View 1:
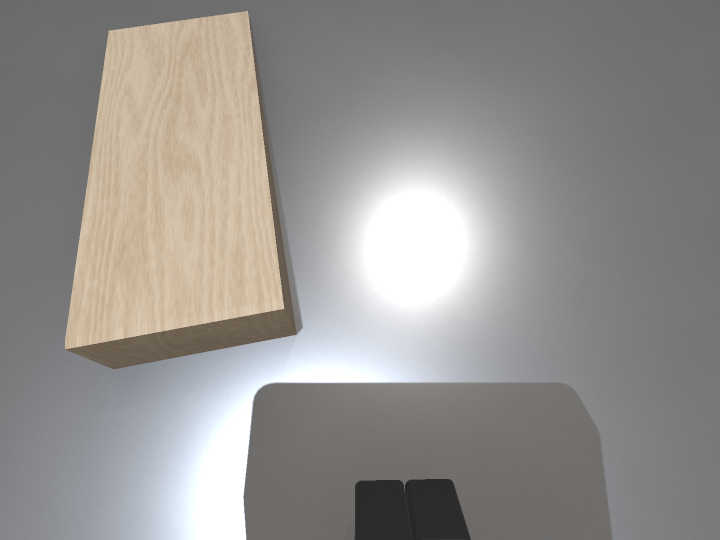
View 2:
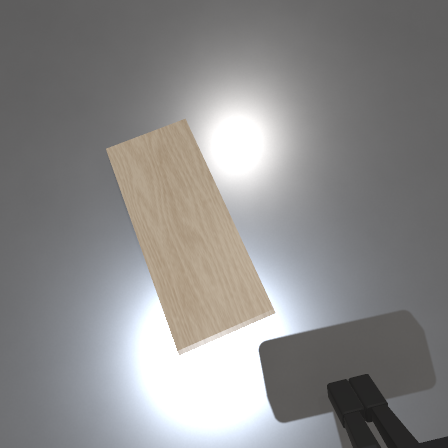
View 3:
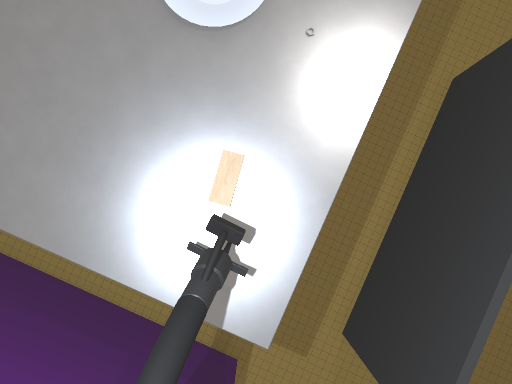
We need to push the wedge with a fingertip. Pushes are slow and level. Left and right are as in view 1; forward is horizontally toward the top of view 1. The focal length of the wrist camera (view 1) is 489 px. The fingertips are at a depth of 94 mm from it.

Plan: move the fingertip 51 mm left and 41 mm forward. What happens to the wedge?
It slides, and turns clockwise by about 10° (seen from above).

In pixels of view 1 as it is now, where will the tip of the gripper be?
(171, 297)
